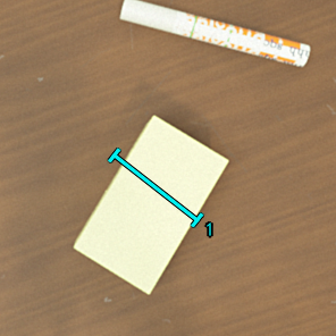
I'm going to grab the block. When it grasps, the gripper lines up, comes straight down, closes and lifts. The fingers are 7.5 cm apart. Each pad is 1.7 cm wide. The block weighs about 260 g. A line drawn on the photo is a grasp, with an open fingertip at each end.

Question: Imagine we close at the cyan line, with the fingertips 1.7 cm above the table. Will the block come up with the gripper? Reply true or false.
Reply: true
